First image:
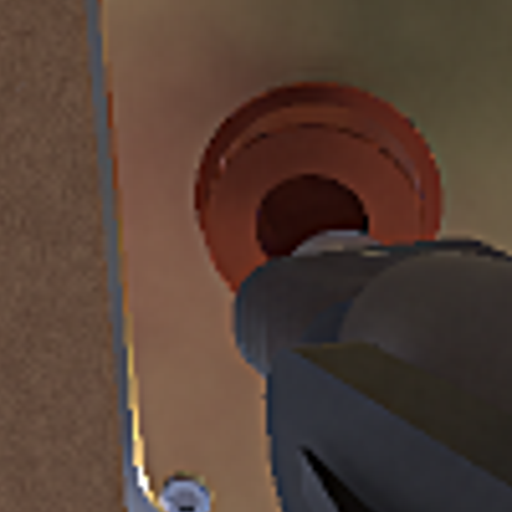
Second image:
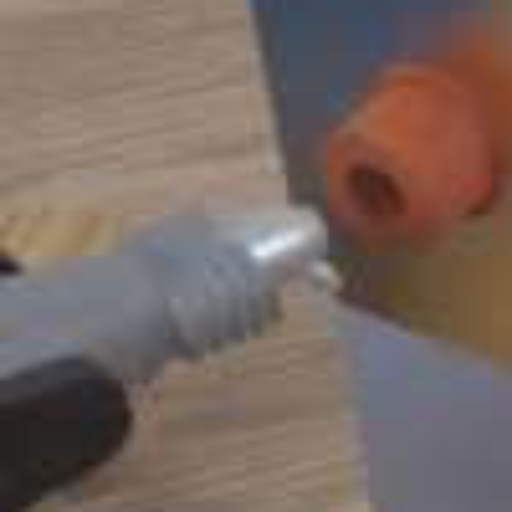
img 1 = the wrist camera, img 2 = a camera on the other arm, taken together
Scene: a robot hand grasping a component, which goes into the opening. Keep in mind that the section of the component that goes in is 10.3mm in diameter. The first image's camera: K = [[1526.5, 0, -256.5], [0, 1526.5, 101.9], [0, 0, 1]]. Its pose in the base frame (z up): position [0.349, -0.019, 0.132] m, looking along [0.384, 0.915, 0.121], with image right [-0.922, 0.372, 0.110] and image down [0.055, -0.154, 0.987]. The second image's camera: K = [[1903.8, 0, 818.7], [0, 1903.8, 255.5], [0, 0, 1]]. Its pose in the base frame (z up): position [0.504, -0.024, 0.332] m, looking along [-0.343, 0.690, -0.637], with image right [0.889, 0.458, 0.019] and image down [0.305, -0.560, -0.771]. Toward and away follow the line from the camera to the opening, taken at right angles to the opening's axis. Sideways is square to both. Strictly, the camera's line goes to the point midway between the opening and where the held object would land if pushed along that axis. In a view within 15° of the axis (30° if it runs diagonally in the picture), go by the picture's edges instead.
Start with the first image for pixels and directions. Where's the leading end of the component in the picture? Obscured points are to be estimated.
(321, 274)
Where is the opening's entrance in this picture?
(311, 227)
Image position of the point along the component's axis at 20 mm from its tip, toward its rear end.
(416, 337)
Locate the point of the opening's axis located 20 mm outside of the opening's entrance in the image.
(304, 280)
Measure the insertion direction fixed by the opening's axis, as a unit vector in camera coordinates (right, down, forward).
[0.37, -0.15, 0.92]
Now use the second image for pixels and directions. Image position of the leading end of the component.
(316, 227)
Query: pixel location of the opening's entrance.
(377, 195)
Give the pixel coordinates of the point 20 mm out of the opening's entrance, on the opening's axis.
(283, 276)
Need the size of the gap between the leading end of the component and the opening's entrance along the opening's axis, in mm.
11.3
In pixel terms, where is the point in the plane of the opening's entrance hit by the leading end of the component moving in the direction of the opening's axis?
(369, 182)
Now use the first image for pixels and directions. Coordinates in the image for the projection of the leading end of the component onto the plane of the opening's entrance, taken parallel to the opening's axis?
(324, 245)
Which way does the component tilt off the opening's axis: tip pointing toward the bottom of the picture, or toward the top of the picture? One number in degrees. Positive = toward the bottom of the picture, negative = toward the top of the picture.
2
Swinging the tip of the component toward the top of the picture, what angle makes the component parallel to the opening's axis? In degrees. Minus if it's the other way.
2
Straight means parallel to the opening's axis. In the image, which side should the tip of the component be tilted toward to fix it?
Right
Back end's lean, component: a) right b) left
a
